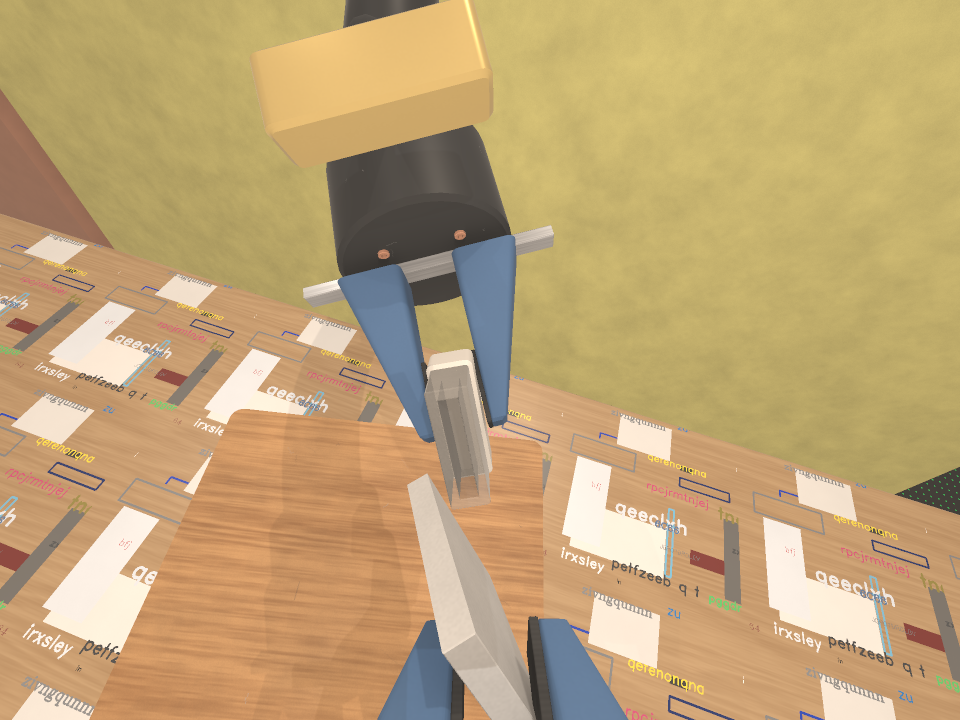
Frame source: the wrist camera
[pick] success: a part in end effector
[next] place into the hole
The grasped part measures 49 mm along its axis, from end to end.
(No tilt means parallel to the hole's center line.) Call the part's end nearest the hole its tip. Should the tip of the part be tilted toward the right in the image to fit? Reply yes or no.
yes

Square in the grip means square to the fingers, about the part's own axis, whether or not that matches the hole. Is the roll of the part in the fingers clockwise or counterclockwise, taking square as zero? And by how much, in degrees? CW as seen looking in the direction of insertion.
counterclockwise, 26 degrees

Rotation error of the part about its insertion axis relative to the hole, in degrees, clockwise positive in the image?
-15

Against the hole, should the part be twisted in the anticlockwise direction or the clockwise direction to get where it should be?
clockwise

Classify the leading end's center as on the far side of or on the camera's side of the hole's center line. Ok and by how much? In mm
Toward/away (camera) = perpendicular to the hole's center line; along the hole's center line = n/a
far side, 1.9 mm

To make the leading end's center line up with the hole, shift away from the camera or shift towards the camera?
towards

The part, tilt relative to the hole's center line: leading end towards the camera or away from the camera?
away

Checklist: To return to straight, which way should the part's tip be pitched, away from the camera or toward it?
The tip should be pitched 5° toward the camera.
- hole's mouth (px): (458, 451)
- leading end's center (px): (450, 532)
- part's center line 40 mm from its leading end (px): (494, 667)
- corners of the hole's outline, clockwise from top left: (437, 401), (457, 398), (478, 497), (459, 500)
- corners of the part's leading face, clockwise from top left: (407, 484), (427, 472), (489, 575), (472, 585)
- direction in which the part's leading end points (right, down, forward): [-0.26, -0.25, 0.93]
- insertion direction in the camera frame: [-0.01, -0.33, 0.94]
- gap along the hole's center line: 38.0 mm
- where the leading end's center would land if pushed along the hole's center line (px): (456, 456)
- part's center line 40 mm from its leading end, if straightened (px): (439, 685)
